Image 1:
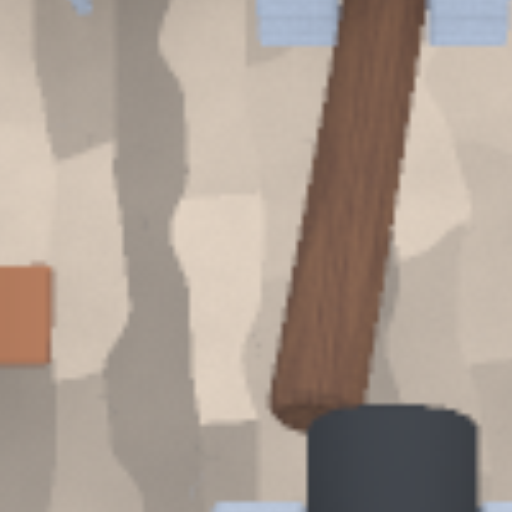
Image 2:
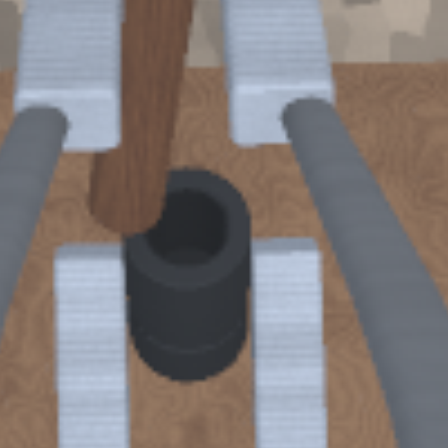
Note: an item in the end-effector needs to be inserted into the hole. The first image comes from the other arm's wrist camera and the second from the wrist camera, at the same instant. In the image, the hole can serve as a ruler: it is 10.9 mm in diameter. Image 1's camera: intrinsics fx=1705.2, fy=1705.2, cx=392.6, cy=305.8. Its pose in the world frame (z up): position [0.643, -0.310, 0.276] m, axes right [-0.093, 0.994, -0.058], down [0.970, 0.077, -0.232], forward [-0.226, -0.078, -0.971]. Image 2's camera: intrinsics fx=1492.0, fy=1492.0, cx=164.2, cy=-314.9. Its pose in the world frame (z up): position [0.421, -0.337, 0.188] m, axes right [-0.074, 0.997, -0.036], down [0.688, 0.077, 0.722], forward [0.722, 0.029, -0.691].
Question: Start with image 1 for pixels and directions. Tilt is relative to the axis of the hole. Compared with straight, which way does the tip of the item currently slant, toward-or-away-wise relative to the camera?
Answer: Toward the camera

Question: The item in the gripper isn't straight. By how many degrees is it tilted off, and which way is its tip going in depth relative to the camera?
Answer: 10.1°, tip toward the camera

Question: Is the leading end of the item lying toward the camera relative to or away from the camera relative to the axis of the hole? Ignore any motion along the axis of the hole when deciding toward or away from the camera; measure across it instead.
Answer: away

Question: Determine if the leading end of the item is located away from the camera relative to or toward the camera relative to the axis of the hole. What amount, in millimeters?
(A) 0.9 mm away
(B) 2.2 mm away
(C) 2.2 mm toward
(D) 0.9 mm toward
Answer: B

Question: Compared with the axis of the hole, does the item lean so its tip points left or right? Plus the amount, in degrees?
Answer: left, 7.8°

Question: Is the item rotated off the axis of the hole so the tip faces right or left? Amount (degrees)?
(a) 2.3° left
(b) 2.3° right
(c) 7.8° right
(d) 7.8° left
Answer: d

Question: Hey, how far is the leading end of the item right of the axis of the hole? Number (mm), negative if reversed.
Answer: -8.2

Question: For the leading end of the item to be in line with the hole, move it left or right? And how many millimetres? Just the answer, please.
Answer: right, 8.2 mm
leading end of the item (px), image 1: (313, 419)
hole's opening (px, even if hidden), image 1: (393, 424)
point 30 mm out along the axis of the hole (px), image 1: (393, 157)
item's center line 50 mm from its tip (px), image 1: (378, 39)
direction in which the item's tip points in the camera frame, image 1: [-0.13, 0.87, -0.48]
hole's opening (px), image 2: (186, 224)
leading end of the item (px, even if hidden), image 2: (124, 208)
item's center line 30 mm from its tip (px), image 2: (146, 45)
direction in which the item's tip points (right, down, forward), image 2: [-0.11, 0.85, 0.51]
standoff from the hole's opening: 1.0 mm
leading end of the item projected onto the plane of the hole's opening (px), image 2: (124, 212)
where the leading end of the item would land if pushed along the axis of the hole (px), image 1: (313, 429)
